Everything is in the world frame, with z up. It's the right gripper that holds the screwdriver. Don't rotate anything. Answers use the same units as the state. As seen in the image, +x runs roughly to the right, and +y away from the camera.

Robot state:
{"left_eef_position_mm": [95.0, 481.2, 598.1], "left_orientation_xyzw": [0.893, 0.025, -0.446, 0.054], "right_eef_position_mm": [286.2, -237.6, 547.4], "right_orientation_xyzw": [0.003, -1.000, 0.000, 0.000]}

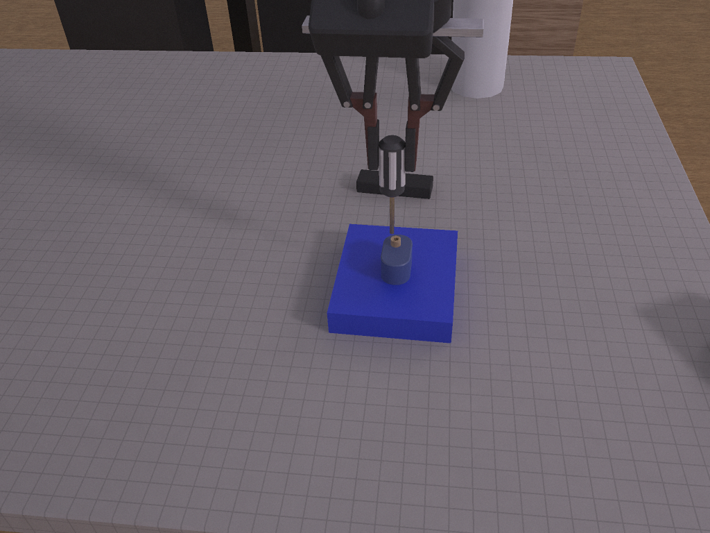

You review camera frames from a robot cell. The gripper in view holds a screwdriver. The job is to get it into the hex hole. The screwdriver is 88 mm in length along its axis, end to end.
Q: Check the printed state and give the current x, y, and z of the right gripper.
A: [286.2, -237.6, 547.4]
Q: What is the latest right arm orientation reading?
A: [0.003, -1.000, 0.000, 0.000]
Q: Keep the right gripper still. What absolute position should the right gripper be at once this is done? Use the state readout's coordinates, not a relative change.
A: [286.2, -237.6, 547.4]
